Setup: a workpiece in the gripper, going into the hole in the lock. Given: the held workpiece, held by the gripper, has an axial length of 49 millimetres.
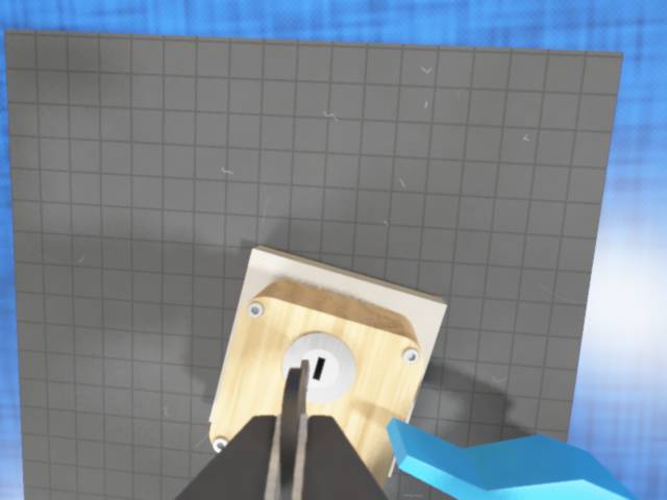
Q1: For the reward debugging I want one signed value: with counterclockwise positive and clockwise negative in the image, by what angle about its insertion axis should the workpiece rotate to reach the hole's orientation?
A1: -16°

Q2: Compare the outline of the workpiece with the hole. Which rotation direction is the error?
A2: Counterclockwise

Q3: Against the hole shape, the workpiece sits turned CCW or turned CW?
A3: CCW

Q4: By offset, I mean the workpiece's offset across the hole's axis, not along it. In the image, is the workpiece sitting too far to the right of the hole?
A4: No

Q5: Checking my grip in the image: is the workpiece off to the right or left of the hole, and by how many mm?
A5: Left, 4.2 mm

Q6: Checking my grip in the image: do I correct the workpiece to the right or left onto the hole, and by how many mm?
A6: Right, 4.2 mm

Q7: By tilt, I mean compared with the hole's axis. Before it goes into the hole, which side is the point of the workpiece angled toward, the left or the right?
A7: It's angled toward the left.

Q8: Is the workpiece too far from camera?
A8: No
